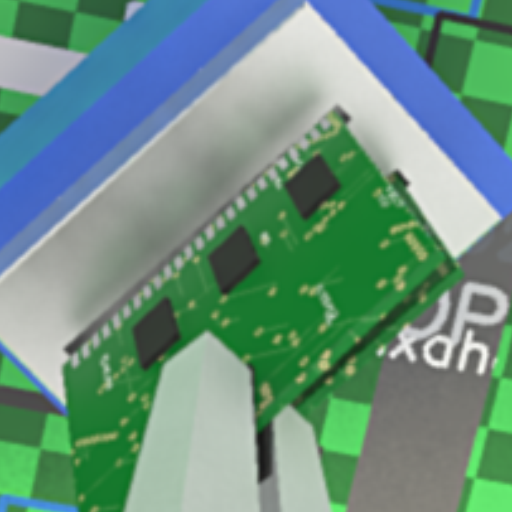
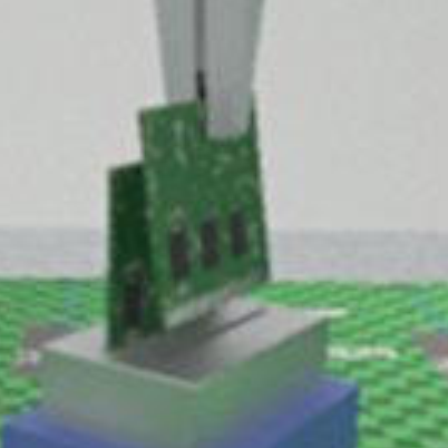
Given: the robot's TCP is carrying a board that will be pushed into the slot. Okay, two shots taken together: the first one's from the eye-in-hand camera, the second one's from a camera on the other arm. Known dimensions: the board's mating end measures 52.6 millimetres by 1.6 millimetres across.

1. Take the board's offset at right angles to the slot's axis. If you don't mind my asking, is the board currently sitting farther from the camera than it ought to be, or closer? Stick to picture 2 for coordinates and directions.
closer
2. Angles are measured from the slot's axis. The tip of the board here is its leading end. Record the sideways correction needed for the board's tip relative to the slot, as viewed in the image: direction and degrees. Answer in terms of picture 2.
Left, 8°
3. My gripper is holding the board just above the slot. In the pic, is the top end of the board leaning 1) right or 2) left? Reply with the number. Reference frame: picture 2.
2
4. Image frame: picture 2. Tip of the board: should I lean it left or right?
Left.
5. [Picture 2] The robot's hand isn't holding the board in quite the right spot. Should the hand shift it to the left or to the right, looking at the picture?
It should shift it to the left.
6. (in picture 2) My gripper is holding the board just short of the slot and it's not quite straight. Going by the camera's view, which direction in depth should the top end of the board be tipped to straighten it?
Toward the camera
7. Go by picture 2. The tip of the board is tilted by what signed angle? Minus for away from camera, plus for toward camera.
+4°
